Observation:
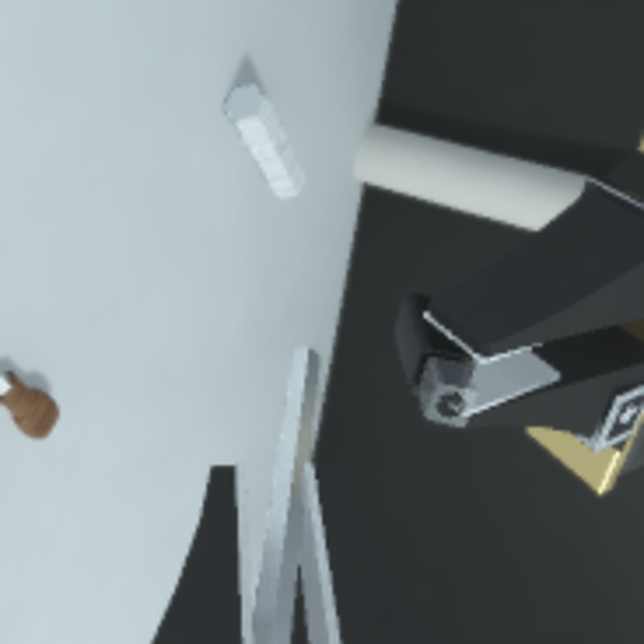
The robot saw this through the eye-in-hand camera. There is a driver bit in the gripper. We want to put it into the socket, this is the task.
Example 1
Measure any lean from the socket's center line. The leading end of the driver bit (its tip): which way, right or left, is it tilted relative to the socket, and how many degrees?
Right, 7°
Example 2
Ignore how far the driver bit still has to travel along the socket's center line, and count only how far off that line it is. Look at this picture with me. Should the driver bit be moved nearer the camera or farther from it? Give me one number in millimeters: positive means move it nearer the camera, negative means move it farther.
-15.4 mm
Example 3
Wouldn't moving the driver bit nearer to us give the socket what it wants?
No
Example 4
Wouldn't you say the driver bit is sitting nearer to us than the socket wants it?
Yes
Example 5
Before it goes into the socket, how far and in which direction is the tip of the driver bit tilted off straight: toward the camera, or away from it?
3° away from the camera
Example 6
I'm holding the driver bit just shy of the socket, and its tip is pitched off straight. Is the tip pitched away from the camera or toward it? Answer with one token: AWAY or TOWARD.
AWAY
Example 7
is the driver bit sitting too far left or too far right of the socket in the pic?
too far left
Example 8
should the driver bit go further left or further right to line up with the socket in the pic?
further right
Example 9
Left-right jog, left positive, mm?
-24.0 mm
